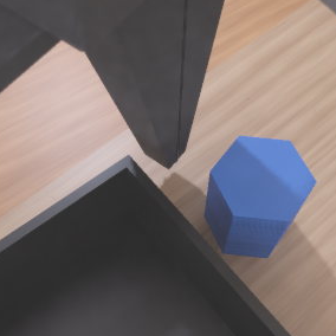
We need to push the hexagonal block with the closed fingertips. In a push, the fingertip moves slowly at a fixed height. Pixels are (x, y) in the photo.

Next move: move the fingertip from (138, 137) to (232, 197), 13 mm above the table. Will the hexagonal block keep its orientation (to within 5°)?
Yes.
